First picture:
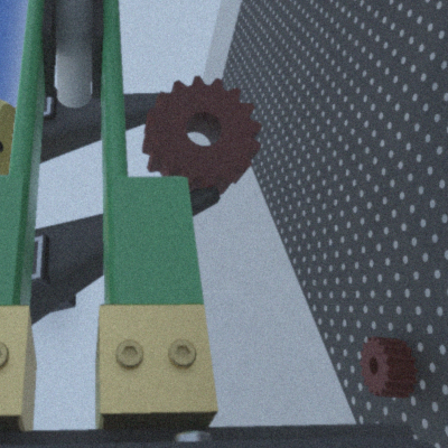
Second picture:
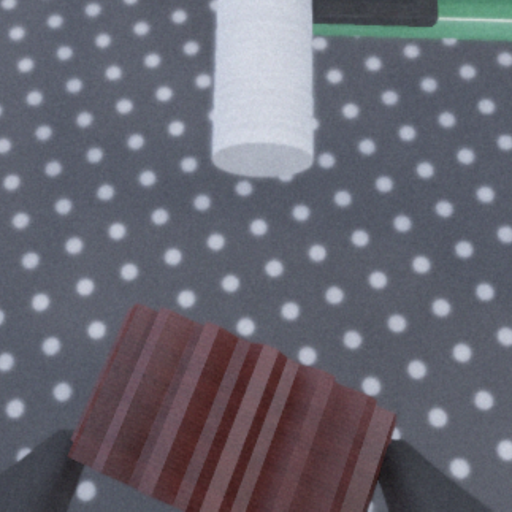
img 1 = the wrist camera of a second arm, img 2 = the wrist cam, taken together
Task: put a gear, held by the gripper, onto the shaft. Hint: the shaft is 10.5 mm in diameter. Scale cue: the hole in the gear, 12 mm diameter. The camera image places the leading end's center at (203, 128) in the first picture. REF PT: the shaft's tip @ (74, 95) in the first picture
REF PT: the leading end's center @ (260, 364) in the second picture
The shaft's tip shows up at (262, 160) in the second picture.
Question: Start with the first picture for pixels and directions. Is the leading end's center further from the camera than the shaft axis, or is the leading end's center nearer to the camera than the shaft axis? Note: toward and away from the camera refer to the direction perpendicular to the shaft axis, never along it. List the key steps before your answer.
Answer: The first picture: leading end at (203, 128), shaft at (74, 95)
The second picture: leading end at (260, 364), shaft at (262, 160)
Let g be the gap along the axis, d the offset away from the first picture's camera, and s the offset to the right in the first picture
s ≈ 43.0 mm
In the first picture it looks 11.0 mm out along the axis: 0.7 g - 0.71 d + 0.12 s = 11.0
In the second picture it looks 27.7 mm out along the axis: 0.94 g + 0.04 d + 0.34 s = 27.7
Solving: g = 13.7 mm, d = 5.3 mm
Answer: further
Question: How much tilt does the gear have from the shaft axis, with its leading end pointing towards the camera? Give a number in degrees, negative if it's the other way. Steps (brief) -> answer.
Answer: Leading end at (203, 128)
20 mm back along its center line: (195, 147)
If it were straight, that would be at (195, 165)
The difference has a component of 15.2 px further from the camera
At about 2.14 px/mm, that's 15.2 / 2.14 = 7.1 mm
Its tail end leans asin(7.1 / 20) = 21° that way, so its leading end points nearer to the camera
Answer: 21
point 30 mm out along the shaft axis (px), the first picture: (74, 154)
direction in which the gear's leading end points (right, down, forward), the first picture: [0.03, -0.36, -0.93]
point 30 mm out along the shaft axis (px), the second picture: (258, 472)
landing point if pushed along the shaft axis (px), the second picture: (261, 265)
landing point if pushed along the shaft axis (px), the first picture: (210, 100)
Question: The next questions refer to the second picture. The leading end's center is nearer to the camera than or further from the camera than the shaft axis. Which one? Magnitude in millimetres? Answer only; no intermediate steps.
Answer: 43.3 mm further
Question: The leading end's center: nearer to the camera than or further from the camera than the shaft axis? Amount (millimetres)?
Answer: 43.3 mm further
